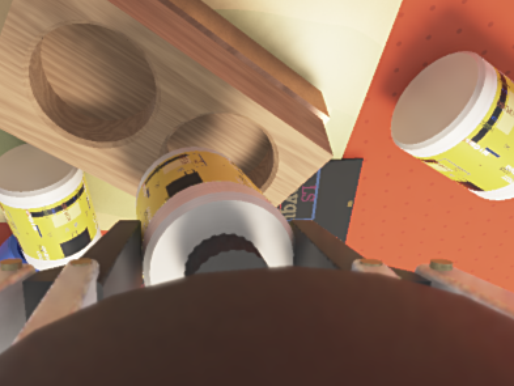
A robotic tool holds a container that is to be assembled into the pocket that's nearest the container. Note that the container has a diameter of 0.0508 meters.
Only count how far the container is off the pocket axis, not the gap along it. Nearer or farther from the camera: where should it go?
nearer
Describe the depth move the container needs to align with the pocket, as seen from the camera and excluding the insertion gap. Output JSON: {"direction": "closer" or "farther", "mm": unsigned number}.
{"direction": "closer", "mm": 7}
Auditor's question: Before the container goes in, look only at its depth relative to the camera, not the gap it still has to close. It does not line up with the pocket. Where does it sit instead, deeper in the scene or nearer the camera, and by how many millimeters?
Deeper in the scene, 7 mm
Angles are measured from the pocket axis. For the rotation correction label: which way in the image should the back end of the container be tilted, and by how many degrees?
Left, 11°
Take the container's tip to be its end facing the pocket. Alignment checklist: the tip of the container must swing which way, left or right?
right
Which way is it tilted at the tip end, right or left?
left
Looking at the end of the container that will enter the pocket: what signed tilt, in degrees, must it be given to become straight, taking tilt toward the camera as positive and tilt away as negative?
22°
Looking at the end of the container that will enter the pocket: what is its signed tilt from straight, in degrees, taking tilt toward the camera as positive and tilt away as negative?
-22°
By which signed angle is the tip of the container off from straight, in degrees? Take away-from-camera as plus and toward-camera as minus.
+22°
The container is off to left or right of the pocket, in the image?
Left
